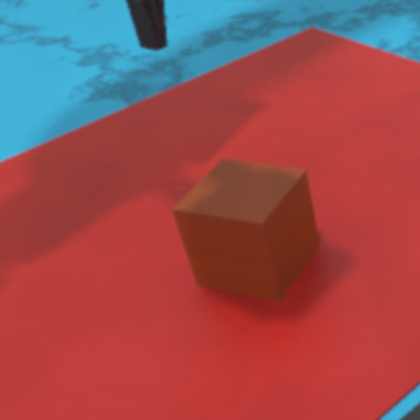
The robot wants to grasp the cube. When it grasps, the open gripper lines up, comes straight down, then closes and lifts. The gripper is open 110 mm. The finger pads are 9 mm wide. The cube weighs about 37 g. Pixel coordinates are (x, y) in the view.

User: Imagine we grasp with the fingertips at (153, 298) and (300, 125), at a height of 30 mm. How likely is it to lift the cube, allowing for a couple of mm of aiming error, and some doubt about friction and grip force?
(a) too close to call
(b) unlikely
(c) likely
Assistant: c
